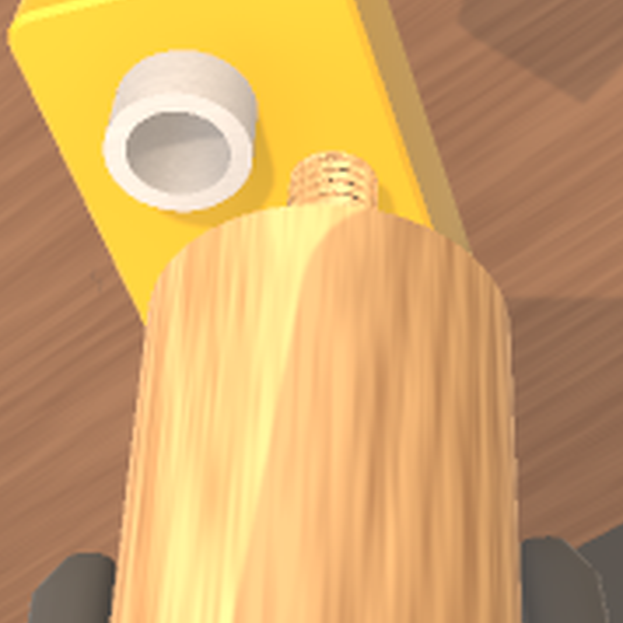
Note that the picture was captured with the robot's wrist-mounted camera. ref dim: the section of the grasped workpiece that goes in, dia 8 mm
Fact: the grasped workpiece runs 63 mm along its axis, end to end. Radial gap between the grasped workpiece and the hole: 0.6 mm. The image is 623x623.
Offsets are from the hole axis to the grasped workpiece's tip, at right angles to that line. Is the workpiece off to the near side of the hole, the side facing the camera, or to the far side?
far
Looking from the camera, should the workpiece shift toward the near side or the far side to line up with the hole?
Near side
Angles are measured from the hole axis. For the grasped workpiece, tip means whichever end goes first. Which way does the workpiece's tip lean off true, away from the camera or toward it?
Toward
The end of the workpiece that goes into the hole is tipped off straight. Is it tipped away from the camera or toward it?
toward
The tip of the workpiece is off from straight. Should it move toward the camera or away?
away
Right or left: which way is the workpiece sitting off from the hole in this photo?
right
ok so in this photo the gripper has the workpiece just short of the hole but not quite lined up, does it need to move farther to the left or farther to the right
farther to the left
